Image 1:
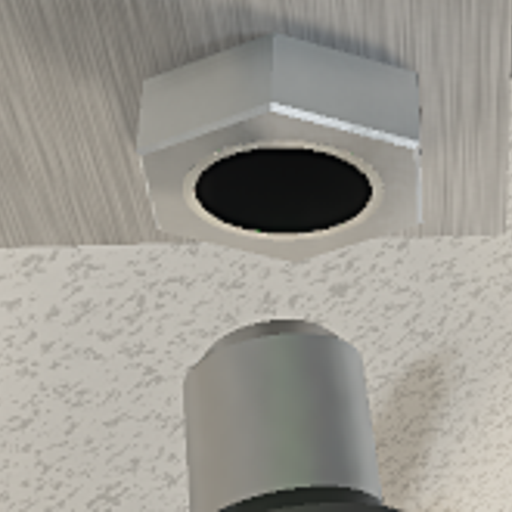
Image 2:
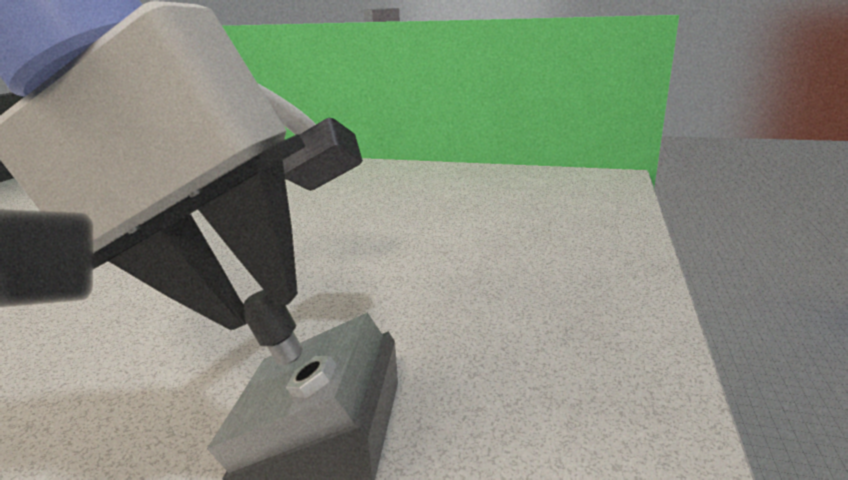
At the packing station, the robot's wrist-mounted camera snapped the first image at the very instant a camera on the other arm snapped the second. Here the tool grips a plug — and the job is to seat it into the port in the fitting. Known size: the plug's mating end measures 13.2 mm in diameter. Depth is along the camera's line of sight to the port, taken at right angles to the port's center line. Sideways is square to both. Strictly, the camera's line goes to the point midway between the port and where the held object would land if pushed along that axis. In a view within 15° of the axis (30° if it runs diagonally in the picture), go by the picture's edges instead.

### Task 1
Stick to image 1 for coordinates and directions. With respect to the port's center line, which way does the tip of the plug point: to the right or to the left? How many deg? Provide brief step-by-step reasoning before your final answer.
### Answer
Tip at (270, 349)
10 mm back along its center line: (285, 494)
If it were straight, that would be at (264, 497)
The difference has a component of 21.0 px to the right
At about 14.55 px/mm, that's 21.0 / 14.55 = 1.4 mm
Its rear end leans asin(1.4 / 10) = 8° that way, so its tip points to the left
Answer: 8 degrees left
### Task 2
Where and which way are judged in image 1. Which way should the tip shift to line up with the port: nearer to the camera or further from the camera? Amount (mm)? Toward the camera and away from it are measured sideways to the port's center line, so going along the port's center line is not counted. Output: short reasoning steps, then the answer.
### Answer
Image 1: tip at (270, 349), port at (283, 191)
Image 2: tip at (291, 358), port at (307, 371)
Let g be the gap along the axis, d the offset away from image 1's camera, and s the offset to the right in image 1
s ≈ -0.5 mm
In image 1 it looks 10.8 mm out along the axis: 0.89 g + 0.46 d = 10.8
In image 2 it looks 9.2 mm out along the axis: 0.93 g - 0.28 d - 0.25 s = 9.2
Solving: g = 10.6 mm, d = 2.9 mm
Answer: 2.9 mm nearer
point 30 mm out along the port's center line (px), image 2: (270, 322)
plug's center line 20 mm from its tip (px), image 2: (271, 323)
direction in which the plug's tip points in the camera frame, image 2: [0.35, 0.87, 0.35]
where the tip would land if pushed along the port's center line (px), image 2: (304, 375)
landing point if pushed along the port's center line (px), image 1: (276, 210)
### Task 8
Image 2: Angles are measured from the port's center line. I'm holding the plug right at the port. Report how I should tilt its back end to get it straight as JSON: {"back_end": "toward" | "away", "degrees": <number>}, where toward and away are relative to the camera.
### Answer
{"back_end": "away", "degrees": 5}
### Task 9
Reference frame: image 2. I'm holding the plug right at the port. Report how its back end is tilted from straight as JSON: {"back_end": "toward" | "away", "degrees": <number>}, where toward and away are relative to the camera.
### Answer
{"back_end": "toward", "degrees": 5}
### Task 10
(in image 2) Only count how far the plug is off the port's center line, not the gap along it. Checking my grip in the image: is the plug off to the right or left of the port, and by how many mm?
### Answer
Left, 2.4 mm
